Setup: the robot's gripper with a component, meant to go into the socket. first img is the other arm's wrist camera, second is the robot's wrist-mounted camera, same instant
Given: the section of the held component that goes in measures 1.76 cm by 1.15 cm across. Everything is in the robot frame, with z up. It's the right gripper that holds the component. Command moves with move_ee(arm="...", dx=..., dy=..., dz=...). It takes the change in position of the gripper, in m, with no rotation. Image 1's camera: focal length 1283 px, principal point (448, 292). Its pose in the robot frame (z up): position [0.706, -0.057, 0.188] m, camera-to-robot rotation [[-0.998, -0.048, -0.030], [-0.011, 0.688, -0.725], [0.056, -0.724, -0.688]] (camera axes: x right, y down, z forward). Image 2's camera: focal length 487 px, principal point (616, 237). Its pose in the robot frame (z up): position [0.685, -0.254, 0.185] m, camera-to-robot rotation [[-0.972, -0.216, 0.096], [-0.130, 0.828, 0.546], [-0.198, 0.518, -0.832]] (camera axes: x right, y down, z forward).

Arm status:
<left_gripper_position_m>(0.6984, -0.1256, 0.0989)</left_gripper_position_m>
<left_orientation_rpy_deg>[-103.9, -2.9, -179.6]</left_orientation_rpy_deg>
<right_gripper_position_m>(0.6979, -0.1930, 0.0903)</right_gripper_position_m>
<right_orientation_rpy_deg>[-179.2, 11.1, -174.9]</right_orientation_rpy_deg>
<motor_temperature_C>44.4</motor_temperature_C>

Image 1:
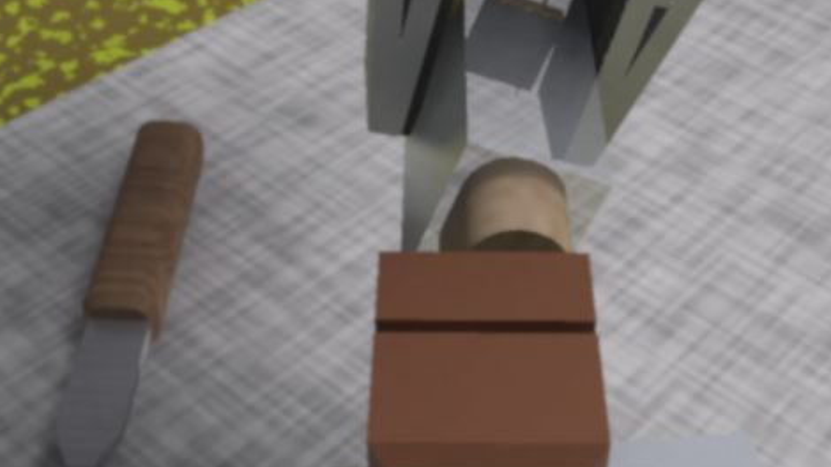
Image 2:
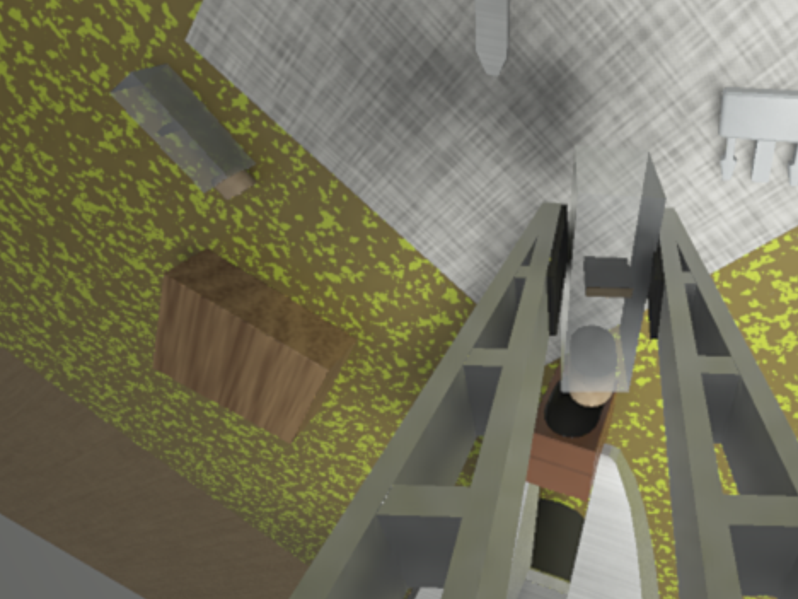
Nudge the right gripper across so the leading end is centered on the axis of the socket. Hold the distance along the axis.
move_ee(arm="right", dx=0.0027, dy=0.0000, dz=0.0013)
